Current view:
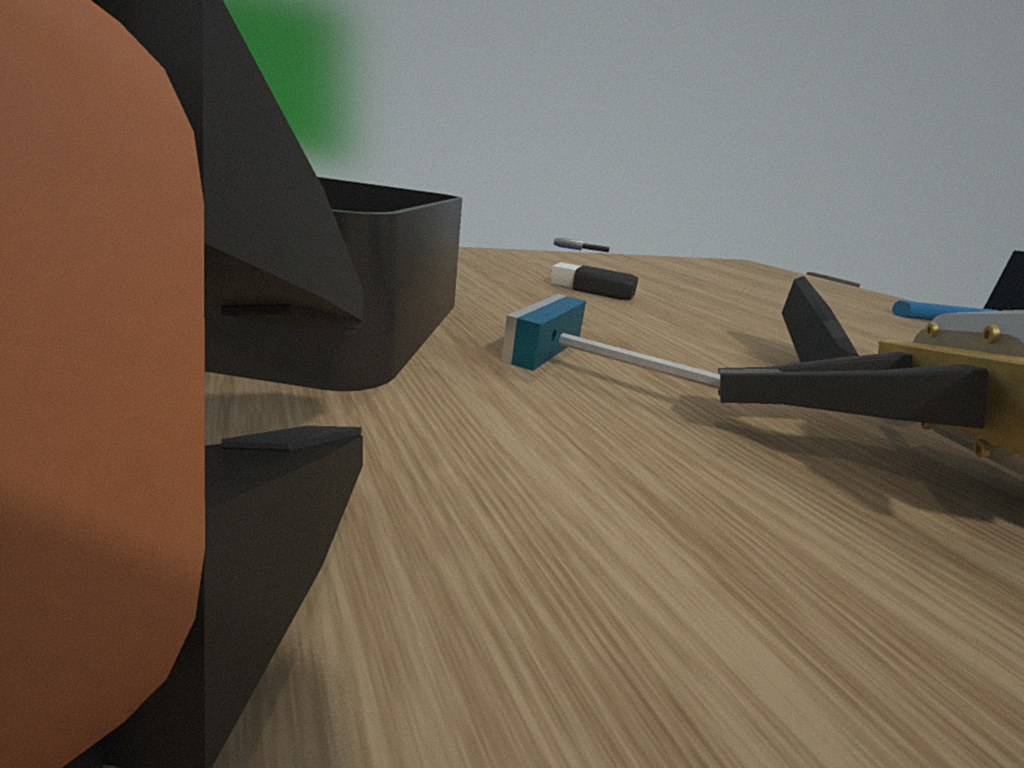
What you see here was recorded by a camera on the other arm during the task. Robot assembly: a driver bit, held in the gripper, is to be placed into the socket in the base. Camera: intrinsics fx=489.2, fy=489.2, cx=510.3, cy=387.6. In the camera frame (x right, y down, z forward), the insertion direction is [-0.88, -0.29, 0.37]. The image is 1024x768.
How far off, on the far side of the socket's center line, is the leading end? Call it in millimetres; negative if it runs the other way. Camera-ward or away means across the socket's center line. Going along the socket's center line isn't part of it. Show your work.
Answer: Leading end at [561, 338], socket at [553, 335]
Gap along the axis ≈ 5.1 mm
Pushed straight in, it lands at [550, 335]
Its miss has a component of 3.5 px closer to the camera
Scale that way ≈ 0.78 px/mm
Offset = 3.5 / 0.78 = 4.5 mm
Final answer: -4.5
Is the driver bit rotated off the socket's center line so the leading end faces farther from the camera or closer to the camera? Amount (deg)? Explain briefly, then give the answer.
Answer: If it were straight, the driver bit would be seen about 72° from end-on
It's seen about 64° from end-on
Its tail end leans 72 - 64 = 8° closer to the camera, so its leading end points farther from the camera
Final answer: farther, 8°
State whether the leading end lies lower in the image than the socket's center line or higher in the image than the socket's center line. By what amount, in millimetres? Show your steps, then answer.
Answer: Leading end at [561, 338], socket at [553, 335]
Gap along the axis ≈ 5.1 mm
Pushed straight in, it lands at [550, 335]
Its miss has a component of 1.4 px down in the image
Scale that way ≈ 2.39 px/mm
Offset = 1.4 / 2.39 = 0.6 mm
Final answer: lower, 0.6 mm
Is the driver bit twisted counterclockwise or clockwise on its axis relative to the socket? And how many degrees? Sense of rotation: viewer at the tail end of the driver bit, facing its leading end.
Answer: Unclear from this view: somewhere between 34° clockwise and 5° counterclockwise. A closer look or another angle would help.
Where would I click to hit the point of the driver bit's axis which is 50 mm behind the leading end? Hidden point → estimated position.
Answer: [680, 371]
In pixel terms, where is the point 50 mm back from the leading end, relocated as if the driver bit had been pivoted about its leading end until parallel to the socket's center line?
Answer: [683, 371]
